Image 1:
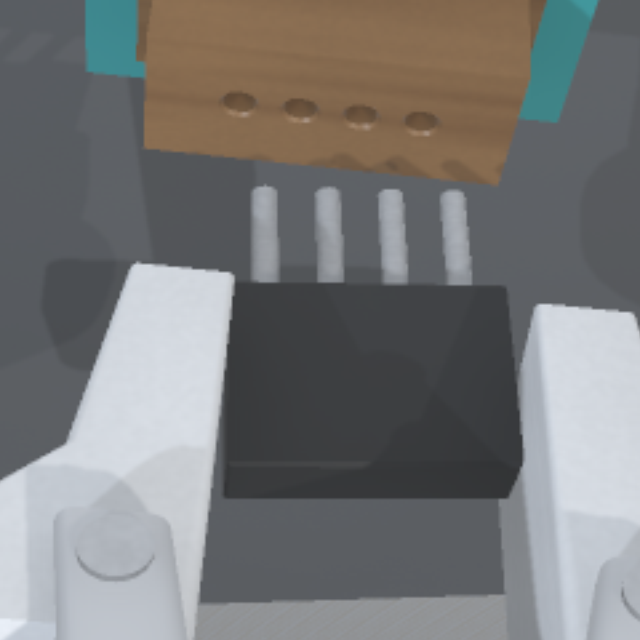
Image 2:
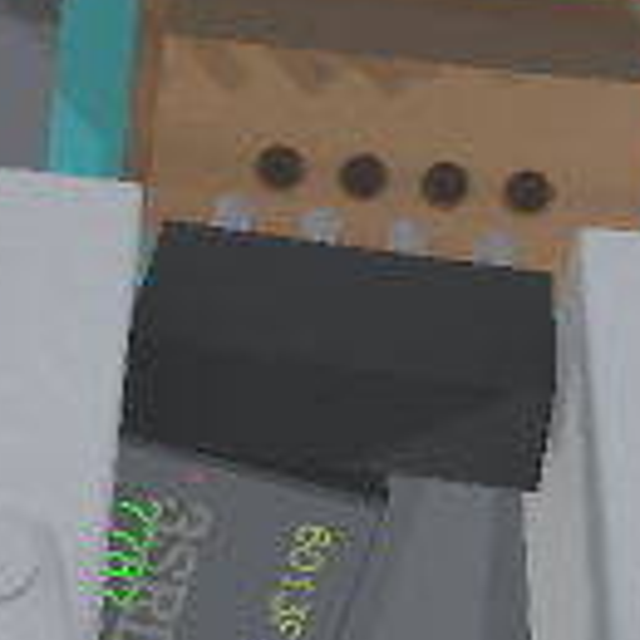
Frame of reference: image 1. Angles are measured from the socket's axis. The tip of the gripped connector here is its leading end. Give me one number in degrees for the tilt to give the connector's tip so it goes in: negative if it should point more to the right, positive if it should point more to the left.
-5°
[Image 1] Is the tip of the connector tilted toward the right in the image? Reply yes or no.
no
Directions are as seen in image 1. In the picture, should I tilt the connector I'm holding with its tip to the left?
No
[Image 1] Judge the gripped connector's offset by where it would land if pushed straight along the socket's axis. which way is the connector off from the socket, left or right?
right
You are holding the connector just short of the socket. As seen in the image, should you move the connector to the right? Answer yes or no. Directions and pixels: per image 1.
No
